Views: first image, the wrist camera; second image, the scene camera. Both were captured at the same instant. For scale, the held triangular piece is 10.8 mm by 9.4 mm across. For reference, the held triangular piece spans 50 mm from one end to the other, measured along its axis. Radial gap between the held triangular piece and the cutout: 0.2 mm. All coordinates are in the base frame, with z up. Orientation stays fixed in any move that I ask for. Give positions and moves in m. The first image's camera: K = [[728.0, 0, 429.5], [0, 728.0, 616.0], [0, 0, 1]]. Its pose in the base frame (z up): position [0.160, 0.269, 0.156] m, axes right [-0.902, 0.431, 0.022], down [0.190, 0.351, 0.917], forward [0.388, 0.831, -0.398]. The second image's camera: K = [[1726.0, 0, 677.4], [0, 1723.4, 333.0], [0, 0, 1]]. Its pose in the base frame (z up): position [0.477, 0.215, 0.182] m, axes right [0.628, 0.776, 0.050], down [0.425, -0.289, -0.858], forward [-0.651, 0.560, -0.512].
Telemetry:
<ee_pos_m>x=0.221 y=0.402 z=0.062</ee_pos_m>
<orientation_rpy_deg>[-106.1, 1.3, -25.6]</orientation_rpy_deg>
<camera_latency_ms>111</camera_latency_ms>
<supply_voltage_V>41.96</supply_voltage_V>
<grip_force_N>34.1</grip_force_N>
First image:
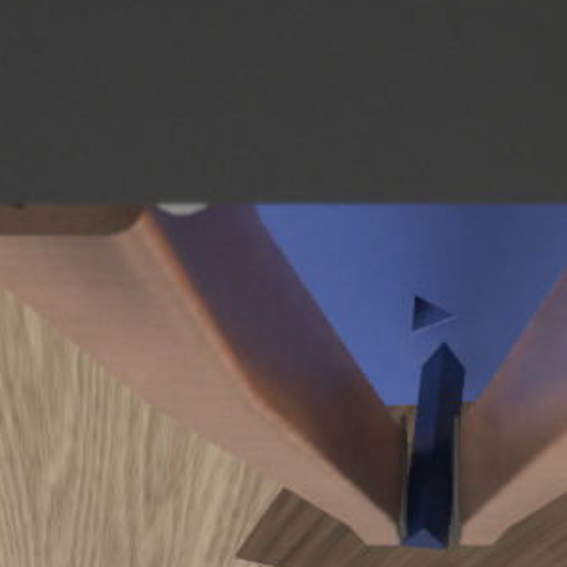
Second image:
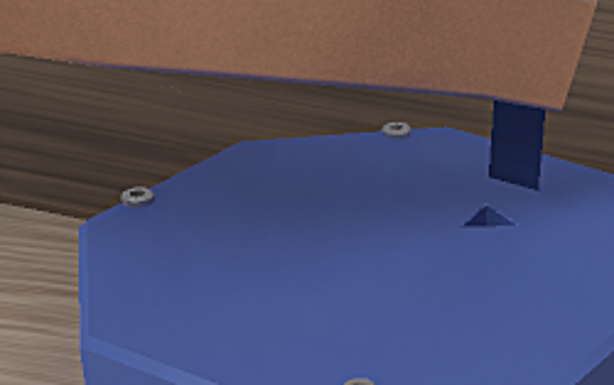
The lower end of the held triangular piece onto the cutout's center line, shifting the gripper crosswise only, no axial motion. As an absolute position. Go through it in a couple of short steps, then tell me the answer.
Now at x=0.221 y=0.402 z=0.062
Move by x=0.000 y=-0.008 z=0.000
x: 0.221 + 0.000 = 0.221
y: 0.402 - 0.008 = 0.394
z: 0.062 + 0.000 = 0.062
Answer: x=0.221 y=0.394 z=0.062
